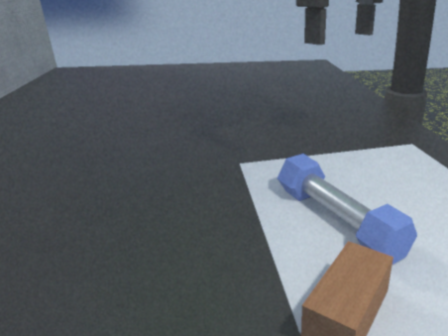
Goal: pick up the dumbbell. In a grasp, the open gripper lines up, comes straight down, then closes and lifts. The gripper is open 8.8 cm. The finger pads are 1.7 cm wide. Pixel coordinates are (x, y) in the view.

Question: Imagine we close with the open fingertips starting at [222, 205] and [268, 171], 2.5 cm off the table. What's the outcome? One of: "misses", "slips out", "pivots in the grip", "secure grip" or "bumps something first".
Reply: misses
